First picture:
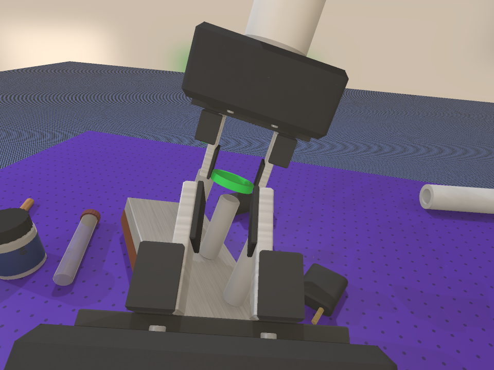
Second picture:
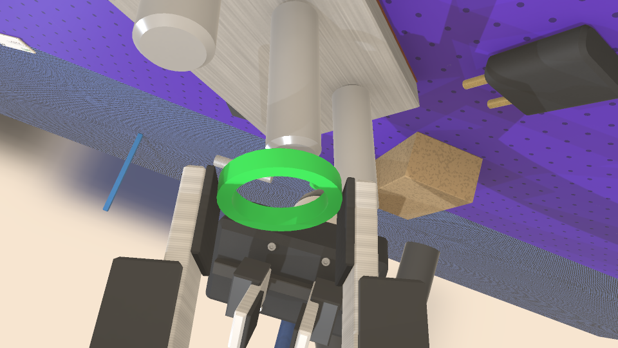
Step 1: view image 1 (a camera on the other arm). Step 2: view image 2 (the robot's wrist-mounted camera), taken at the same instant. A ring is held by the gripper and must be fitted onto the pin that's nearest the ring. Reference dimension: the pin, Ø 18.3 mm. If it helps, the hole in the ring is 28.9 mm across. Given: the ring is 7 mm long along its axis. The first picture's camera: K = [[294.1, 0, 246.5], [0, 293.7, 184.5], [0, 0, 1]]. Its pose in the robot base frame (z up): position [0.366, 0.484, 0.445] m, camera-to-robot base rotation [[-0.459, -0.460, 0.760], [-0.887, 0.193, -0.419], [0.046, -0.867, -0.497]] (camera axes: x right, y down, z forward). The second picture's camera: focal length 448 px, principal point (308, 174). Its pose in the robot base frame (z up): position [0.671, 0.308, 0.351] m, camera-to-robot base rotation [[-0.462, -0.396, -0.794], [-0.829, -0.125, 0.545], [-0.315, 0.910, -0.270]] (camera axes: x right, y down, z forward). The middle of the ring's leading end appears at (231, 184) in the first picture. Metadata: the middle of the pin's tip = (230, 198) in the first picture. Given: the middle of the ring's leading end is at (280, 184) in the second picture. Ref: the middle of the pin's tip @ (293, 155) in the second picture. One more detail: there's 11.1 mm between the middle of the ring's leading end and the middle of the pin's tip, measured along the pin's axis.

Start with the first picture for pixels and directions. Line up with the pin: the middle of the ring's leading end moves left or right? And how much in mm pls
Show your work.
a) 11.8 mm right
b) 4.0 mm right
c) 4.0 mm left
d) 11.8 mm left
Leading end at (231, 184), pin at (230, 198)
Gap along the axis ≈ 11.1 mm
Pushed straight on, it lands at (226, 196)
Its miss has a component of 4.6 px left
Scale that way ≈ 1.15 px/mm
Offset = 4.6 / 1.15 = 4.0 mm
=> b

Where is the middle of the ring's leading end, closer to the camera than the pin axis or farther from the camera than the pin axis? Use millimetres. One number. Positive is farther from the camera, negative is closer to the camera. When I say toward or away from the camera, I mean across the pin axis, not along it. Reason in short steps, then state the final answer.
The first picture: leading end at (231, 184), pin at (230, 198)
The second picture: leading end at (280, 184), pin at (293, 155)
Let g be the gap along the axis, d the offset away from the first picture's camera, and s the offset to the right in the first picture
s ≈ -3.9 mm
In the first picture it looks 10.7 mm out along the axis: 0.93 g + 0.37 d = 10.7
In the second picture it looks 9.0 mm out along the axis: 0.87 g - 0.48 d + 0.04 s = 9.0
Solving: g = 11.1 mm, d = 1.0 mm
=> 1.0

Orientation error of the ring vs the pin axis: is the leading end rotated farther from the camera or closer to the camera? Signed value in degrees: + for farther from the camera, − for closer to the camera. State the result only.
-7
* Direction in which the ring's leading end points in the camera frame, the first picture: [-0.37, 0.91, 0.19]
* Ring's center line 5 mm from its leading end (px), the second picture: (280, 198)
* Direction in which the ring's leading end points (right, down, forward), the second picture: [-0.02, -0.83, 0.56]
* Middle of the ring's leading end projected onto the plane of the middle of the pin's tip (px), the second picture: (281, 153)

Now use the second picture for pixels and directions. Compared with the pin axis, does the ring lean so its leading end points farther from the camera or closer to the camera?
Farther

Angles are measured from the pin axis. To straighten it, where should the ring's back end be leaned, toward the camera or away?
It should be leaned away from the camera.

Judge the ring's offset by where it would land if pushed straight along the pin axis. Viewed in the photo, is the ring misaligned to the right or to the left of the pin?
Left

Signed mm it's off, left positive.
3.9 mm
